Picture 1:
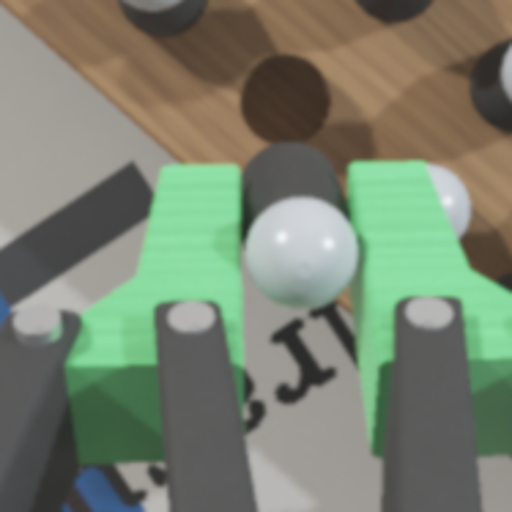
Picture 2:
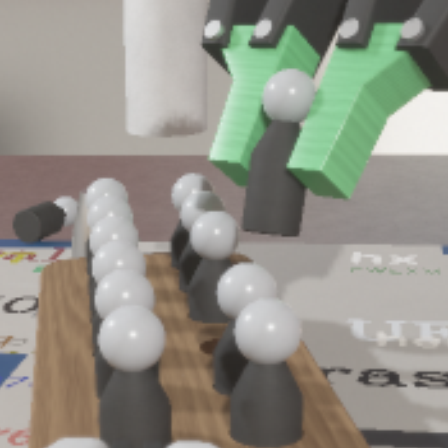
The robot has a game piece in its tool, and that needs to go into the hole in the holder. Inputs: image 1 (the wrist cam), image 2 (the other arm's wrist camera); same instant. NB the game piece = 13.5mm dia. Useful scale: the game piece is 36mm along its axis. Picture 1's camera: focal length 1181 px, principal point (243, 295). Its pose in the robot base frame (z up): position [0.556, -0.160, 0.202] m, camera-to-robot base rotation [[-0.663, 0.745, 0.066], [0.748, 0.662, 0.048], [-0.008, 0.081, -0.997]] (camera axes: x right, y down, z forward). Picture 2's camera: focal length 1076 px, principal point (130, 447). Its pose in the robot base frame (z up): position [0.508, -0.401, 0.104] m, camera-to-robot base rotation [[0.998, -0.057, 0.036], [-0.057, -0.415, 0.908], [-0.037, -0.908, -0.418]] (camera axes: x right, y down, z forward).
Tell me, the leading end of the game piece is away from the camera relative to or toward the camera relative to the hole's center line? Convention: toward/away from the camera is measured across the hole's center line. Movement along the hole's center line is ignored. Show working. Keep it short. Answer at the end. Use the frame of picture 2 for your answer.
Bottom at (269, 233), hole at (229, 347)
Gap along the axis ≈ 24.0 mm
Pushed straight in, it lands at (268, 332)
Its miss has a component of 14.8 px away from the camera
Scale that way ≈ 1.38 px/mm
Offset = 14.8 / 1.38 = 10.7 mm
Answer: away
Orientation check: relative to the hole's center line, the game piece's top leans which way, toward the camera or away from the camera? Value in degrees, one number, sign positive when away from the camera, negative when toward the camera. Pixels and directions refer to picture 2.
11
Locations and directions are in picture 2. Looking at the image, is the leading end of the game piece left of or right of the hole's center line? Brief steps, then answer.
Bottom at (269, 233), hole at (229, 347)
Gap along the axis ≈ 24.0 mm
Pushed straight in, it lands at (268, 332)
Its miss has a component of 38.5 px right
Scale that way ≈ 4.27 px/mm
Offset = 38.5 / 4.27 = 9.0 mm
Answer: right
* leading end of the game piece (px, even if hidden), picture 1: (288, 191)
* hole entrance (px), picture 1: (285, 100)
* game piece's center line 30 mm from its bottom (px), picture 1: (301, 253)
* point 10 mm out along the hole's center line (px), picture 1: (287, 94)
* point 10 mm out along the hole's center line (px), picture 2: (229, 305)
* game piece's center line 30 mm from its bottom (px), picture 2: (289, 98)
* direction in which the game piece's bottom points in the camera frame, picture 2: [-0.11, 0.96, 0.25]
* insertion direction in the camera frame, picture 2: [0.04, 0.91, 0.42]
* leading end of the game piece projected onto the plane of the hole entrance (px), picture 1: (283, 192)
